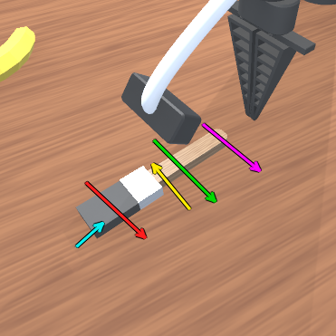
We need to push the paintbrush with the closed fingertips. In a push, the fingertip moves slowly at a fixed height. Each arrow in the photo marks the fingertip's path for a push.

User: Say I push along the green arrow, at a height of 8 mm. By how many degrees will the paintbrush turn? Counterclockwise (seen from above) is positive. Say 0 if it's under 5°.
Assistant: -47
